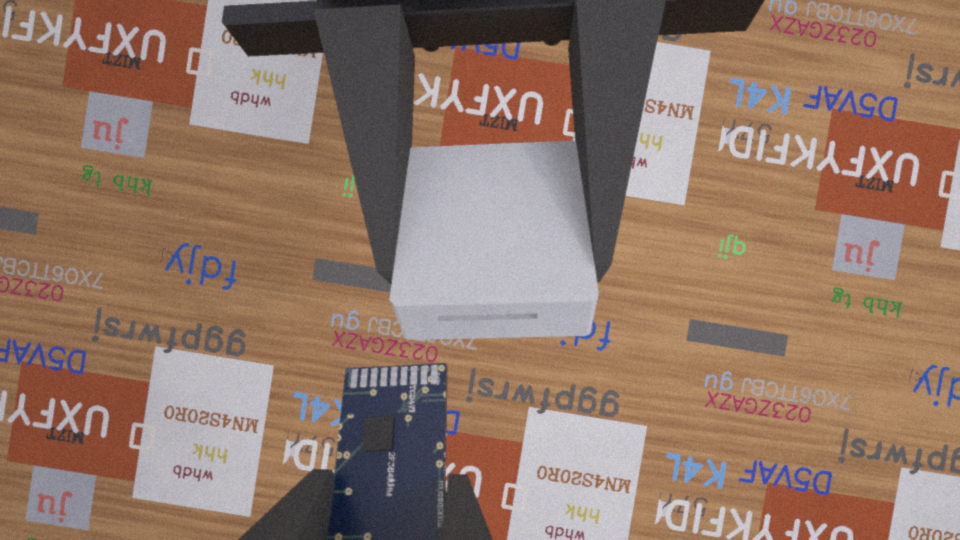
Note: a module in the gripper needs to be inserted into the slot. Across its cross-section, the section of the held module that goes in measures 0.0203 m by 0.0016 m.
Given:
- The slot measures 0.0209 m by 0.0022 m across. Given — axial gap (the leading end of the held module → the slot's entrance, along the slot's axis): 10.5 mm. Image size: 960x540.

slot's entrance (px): (487, 317)
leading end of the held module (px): (396, 366)
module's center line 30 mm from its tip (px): (385, 538)
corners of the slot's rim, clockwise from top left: (436, 315), (537, 313), (537, 318), (438, 321)
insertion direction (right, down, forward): [0.01, -0.80, 0.60]
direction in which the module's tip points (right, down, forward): [-0.02, -0.88, 0.47]
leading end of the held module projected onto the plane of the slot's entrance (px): (401, 320)
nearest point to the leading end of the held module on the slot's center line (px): (487, 363)
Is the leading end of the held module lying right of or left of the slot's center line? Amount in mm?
left, 17.8 mm
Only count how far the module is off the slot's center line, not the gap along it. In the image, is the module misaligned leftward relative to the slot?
Yes
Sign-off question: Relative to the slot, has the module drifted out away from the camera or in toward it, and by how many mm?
Out away from the camera, 3.1 mm
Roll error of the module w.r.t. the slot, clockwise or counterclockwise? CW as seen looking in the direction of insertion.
counterclockwise
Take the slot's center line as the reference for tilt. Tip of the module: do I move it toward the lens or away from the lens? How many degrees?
Away from the lens, 9°
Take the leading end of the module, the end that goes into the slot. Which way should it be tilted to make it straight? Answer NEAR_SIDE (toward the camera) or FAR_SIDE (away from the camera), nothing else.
FAR_SIDE
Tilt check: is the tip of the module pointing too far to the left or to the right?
left
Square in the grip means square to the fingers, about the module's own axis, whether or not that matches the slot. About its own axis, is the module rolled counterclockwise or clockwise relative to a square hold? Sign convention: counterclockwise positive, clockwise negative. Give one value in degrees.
8
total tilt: 9°
